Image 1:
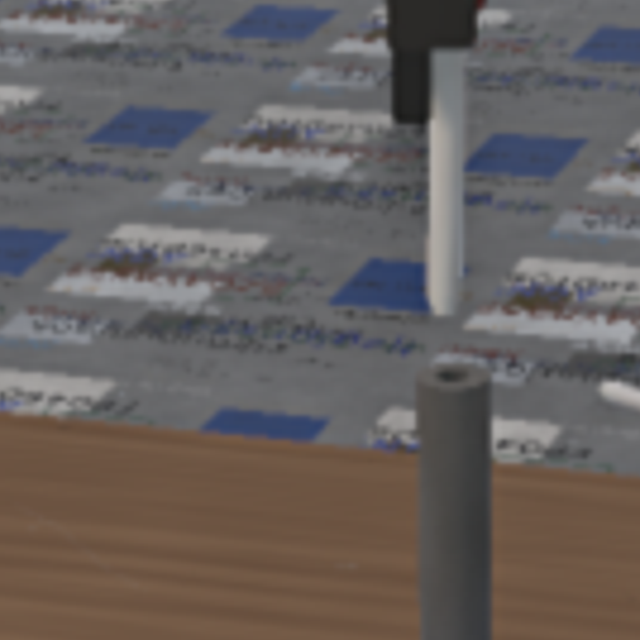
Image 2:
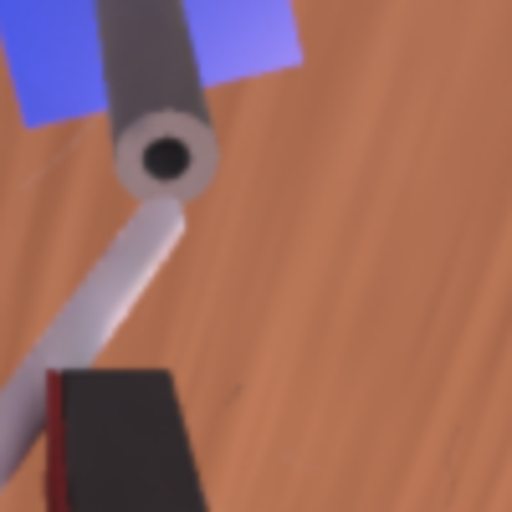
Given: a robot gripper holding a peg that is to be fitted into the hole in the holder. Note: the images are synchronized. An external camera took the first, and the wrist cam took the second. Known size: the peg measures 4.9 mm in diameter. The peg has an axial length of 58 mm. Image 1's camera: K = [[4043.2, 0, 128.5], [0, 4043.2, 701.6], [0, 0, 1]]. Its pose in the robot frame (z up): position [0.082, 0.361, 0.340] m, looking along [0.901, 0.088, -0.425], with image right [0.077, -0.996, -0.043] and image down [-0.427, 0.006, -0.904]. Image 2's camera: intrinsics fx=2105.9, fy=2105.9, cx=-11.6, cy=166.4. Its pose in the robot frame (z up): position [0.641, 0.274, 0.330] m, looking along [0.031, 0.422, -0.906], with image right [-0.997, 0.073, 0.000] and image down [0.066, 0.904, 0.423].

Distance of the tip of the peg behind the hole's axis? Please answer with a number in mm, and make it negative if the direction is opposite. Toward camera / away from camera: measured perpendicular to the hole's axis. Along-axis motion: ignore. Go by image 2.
+1

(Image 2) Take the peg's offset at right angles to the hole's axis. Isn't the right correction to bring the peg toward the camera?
Yes

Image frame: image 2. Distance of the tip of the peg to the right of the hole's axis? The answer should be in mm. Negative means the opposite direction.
-1

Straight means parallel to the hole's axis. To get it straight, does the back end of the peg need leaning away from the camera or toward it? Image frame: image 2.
Away from the camera

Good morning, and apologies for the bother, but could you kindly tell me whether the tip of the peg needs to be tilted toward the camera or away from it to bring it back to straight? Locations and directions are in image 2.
Toward

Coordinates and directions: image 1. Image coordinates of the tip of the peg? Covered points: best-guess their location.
(444, 315)

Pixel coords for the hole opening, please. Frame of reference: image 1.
(453, 375)

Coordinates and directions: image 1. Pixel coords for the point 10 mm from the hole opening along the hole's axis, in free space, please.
(452, 309)

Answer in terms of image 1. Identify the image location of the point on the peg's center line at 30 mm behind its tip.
(448, 103)

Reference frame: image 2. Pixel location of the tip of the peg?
(168, 208)

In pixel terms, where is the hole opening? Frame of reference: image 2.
(166, 159)

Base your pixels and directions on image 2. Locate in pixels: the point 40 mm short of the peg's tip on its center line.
(26, 405)

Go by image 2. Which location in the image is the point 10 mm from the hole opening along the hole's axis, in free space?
(174, 201)

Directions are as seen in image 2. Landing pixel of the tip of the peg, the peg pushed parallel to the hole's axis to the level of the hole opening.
(162, 170)

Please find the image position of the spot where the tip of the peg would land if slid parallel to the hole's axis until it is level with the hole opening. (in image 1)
(444, 374)
